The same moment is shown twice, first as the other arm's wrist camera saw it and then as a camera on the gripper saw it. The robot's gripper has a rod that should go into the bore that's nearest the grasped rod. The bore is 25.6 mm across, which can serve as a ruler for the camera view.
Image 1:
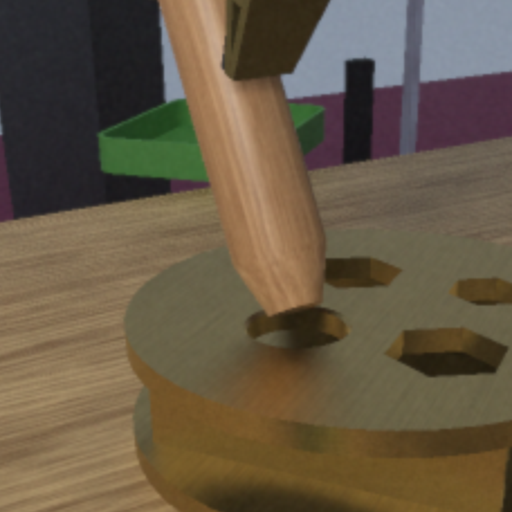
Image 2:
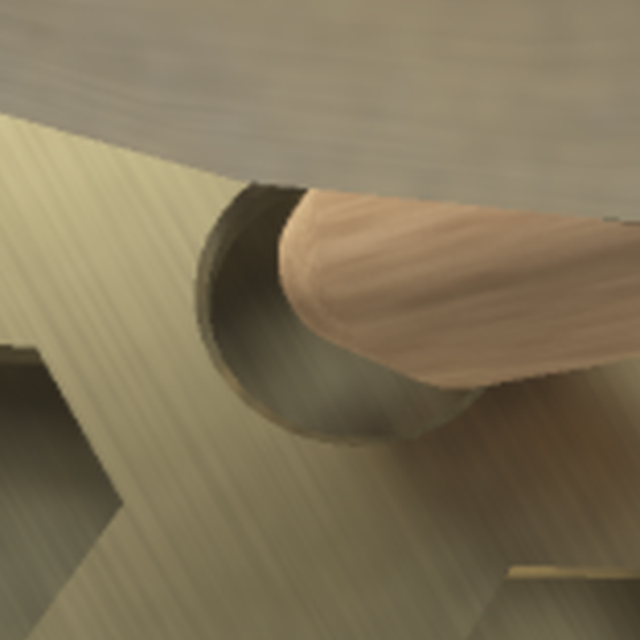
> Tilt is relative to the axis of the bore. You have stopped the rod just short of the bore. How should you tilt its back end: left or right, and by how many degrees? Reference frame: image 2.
Left, 31°
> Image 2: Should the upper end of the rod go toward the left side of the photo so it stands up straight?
Yes
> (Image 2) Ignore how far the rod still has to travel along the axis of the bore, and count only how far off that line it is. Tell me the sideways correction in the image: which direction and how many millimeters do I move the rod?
Right, 0.8 mm
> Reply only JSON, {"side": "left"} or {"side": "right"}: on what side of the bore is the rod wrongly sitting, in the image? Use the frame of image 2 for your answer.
{"side": "left"}
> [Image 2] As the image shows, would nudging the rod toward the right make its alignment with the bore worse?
No
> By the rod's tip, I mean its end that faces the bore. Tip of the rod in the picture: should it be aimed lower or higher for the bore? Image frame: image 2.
lower
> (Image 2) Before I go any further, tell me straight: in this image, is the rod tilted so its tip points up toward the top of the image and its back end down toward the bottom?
Yes
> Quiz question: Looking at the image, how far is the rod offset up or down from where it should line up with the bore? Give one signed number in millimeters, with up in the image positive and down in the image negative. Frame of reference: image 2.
+1.1 mm
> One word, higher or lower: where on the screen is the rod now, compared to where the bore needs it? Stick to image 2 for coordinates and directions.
higher
